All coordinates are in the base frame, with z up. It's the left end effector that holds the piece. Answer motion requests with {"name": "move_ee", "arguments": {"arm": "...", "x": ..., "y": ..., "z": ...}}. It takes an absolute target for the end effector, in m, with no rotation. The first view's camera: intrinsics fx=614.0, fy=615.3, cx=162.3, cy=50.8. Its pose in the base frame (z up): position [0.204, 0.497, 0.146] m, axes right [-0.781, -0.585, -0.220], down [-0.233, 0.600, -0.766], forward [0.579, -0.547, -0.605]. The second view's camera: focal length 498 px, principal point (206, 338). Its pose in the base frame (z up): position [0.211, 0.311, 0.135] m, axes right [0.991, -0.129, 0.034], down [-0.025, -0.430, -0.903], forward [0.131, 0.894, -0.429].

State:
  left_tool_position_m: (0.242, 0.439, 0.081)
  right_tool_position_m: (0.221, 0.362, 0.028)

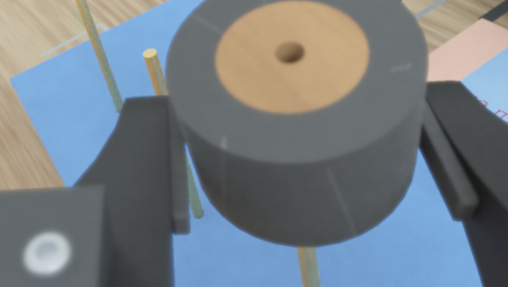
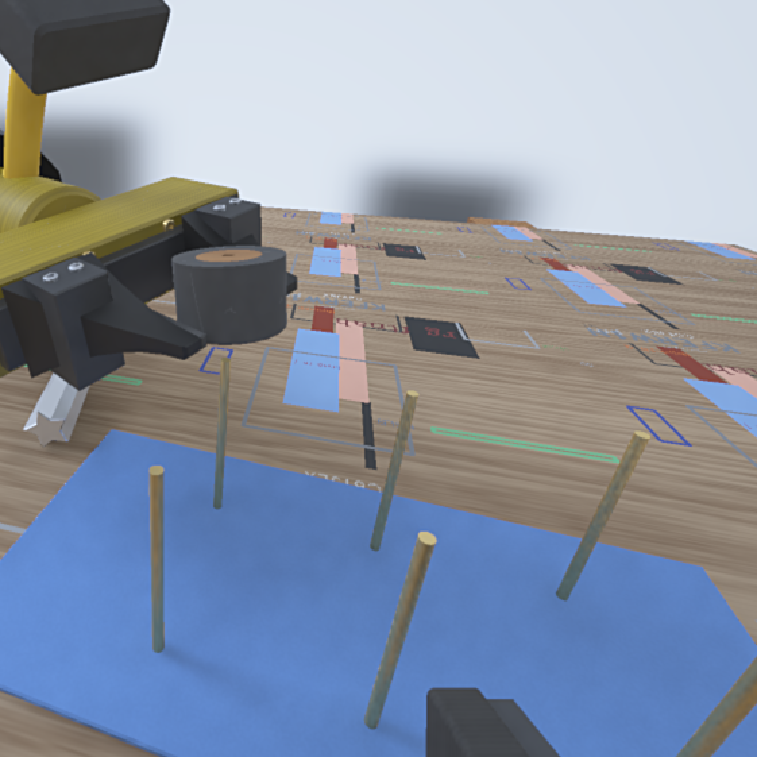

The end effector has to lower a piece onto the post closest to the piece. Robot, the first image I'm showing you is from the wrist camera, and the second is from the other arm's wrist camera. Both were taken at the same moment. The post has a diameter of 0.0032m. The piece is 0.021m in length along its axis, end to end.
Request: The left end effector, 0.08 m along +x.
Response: {"name": "move_ee", "arguments": {"arm": "left", "x": 0.322, "y": 0.439, "z": 0.081}}
